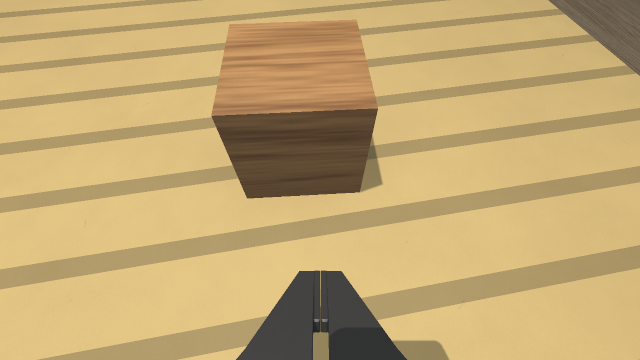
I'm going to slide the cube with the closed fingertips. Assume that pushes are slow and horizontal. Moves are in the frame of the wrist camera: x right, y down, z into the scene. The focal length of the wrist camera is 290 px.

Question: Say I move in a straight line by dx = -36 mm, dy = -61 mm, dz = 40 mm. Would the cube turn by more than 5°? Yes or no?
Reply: Yes

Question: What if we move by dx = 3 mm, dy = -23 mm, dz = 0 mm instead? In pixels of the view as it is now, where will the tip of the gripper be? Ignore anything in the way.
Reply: (330, 208)

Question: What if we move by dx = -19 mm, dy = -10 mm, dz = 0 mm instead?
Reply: (264, 245)
